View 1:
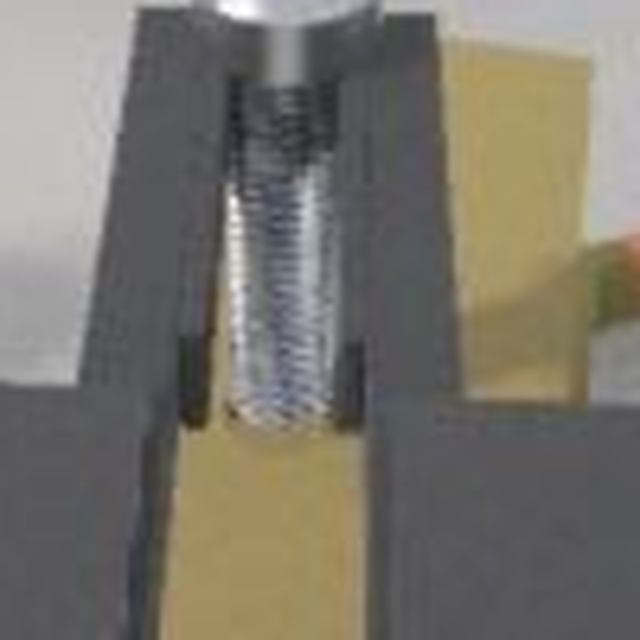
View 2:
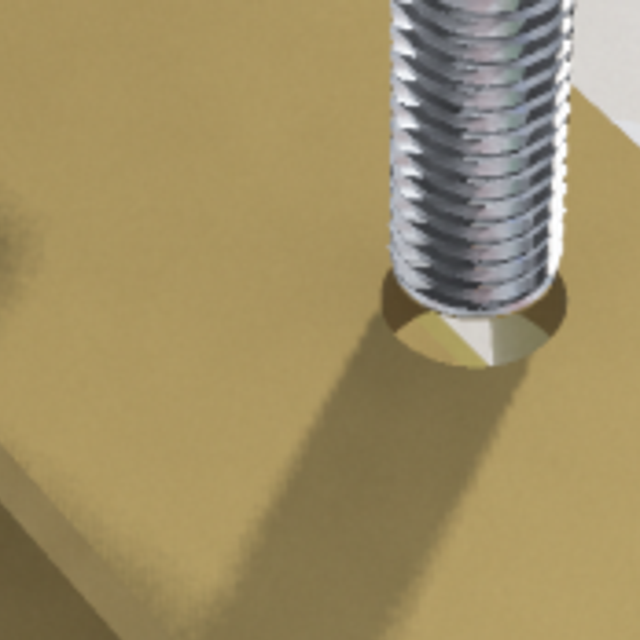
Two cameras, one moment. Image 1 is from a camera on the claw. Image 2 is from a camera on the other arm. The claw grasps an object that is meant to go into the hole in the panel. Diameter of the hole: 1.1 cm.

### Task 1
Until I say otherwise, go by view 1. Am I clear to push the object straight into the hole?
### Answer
Yes. It's lined up and straight, so push it straight in.
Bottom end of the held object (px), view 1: (280, 391)
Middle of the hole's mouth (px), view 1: (279, 409)
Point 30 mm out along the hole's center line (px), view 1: (283, 204)
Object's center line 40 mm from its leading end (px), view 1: (286, 99)
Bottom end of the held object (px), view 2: (474, 263)
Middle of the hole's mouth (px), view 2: (474, 298)
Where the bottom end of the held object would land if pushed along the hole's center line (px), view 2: (473, 298)
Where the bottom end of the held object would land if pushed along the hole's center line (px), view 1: (280, 409)

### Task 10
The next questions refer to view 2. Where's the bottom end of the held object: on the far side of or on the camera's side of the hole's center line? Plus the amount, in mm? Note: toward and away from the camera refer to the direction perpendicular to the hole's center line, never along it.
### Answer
0.0 mm

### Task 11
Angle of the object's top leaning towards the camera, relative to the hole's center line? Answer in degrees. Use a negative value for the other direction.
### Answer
0
